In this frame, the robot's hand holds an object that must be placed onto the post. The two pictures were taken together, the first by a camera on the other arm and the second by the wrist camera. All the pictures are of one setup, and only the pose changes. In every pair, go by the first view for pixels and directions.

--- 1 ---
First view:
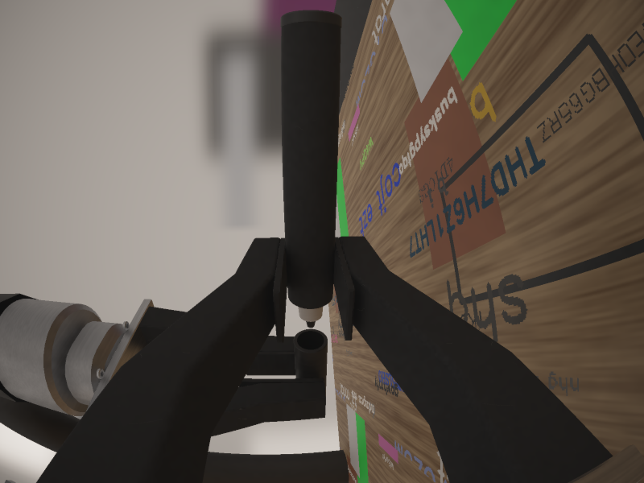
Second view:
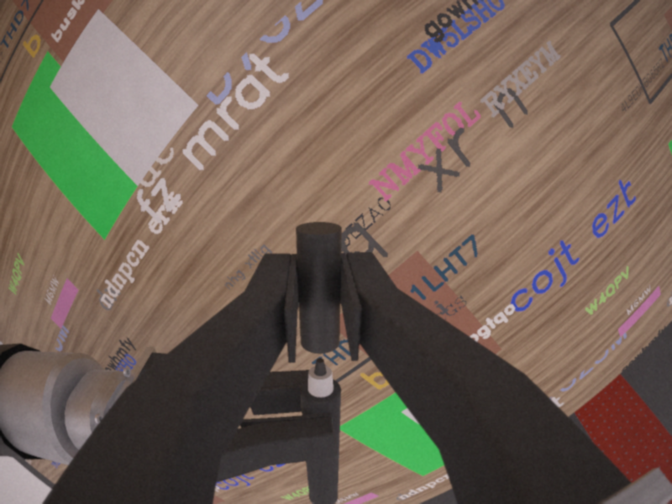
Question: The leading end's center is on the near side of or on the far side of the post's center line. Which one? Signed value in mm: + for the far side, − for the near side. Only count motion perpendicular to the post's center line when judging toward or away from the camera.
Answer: 0
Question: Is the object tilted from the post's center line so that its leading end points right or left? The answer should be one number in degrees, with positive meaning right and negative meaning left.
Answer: 0
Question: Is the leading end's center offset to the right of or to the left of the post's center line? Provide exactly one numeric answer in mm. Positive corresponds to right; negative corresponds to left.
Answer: 0

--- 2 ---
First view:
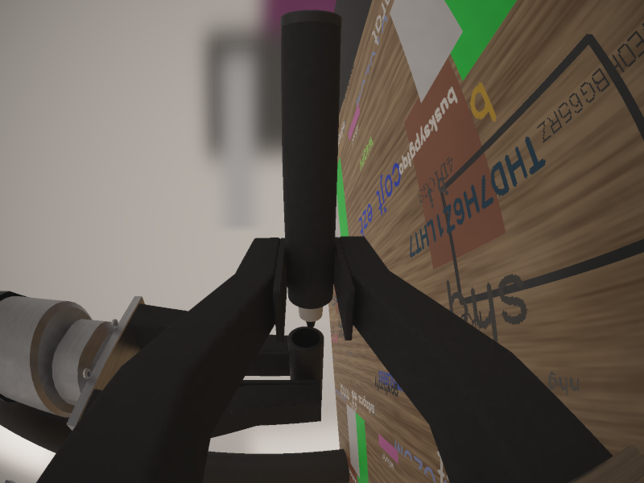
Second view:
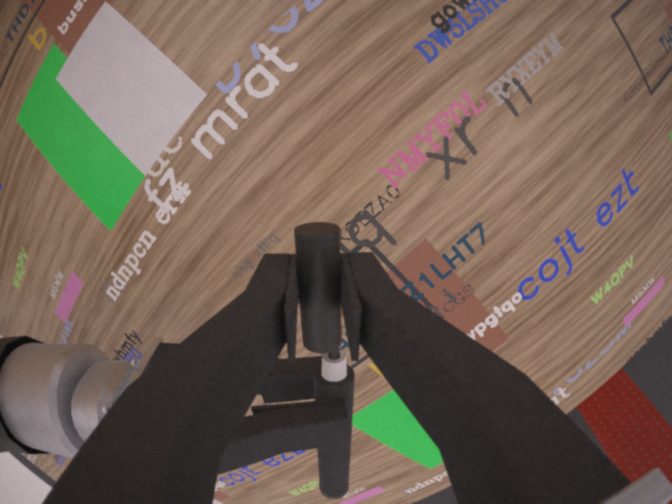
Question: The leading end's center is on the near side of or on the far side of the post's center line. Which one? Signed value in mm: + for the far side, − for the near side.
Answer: -5
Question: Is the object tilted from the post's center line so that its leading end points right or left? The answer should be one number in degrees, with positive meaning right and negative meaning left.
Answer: 1
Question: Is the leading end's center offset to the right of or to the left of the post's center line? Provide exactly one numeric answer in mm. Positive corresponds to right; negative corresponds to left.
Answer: -2

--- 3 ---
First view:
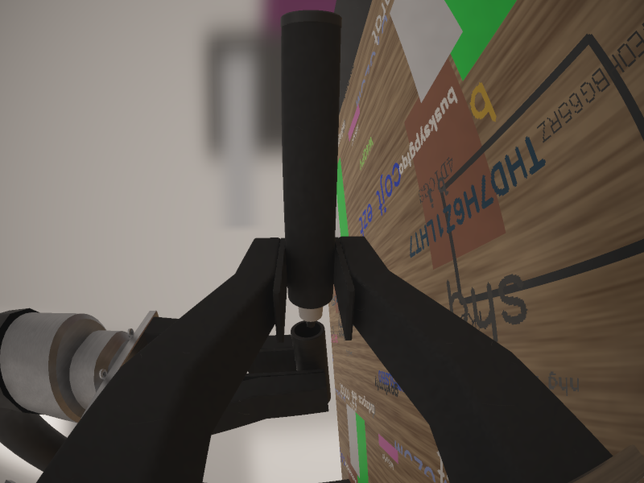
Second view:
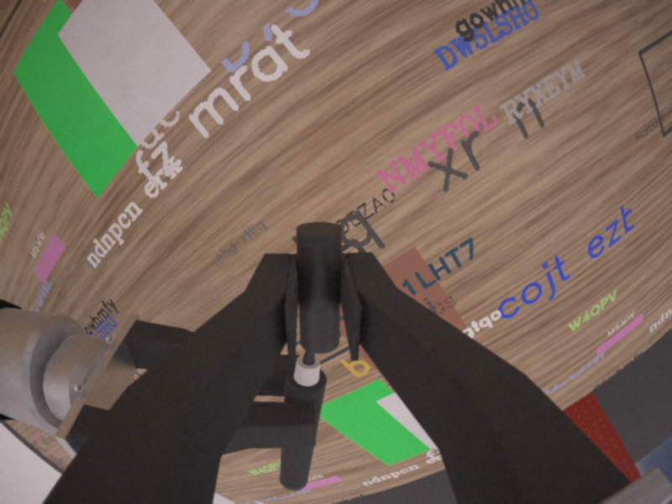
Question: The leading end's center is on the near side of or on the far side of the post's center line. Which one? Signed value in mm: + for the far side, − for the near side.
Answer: 3
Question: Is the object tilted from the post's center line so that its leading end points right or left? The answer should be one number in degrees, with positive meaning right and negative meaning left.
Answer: -5
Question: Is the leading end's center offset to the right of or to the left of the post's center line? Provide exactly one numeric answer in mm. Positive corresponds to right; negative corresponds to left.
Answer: -1

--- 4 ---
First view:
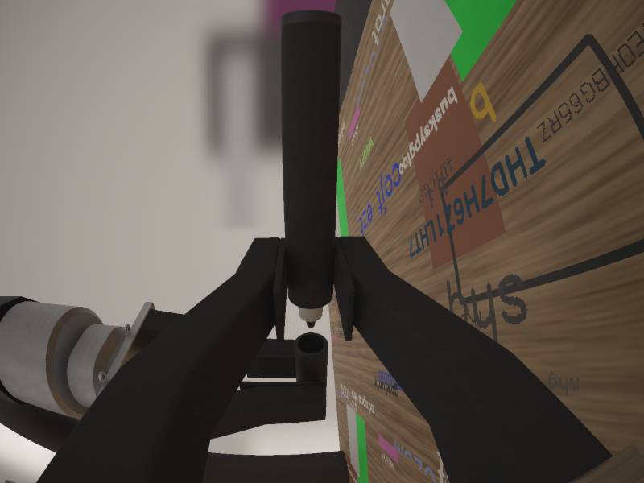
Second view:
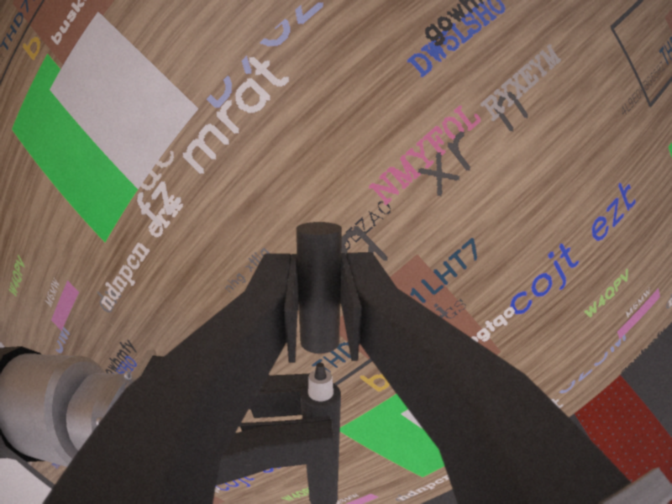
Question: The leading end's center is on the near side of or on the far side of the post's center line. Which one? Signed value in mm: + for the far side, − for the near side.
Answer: 0
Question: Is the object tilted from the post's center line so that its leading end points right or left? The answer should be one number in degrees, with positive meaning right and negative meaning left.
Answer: 0
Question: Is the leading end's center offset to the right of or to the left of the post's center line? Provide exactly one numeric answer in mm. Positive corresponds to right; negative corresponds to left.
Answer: 0

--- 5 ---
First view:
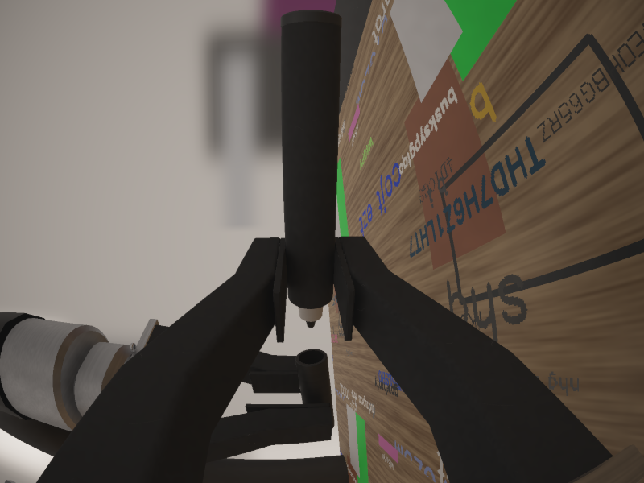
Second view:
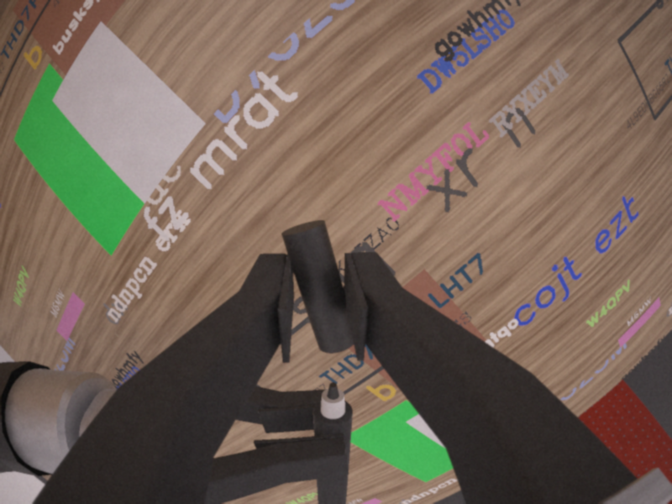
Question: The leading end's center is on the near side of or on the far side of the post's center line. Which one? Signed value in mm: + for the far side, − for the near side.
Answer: 2
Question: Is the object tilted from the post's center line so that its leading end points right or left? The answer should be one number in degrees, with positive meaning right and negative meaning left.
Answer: -5
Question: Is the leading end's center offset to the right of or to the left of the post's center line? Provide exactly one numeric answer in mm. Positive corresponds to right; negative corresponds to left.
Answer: 0

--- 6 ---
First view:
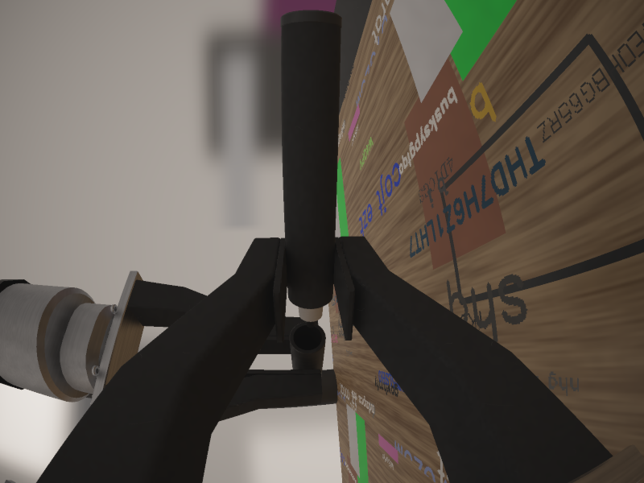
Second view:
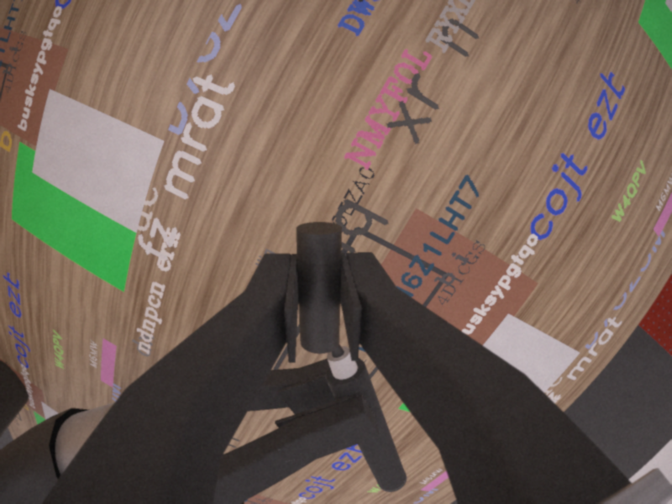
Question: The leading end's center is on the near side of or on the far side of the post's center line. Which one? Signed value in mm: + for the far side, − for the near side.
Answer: -5
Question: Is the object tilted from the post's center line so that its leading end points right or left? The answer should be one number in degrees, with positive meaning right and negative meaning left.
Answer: 1
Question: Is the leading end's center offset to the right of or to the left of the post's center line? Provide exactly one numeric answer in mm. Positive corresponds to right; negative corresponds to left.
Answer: -1
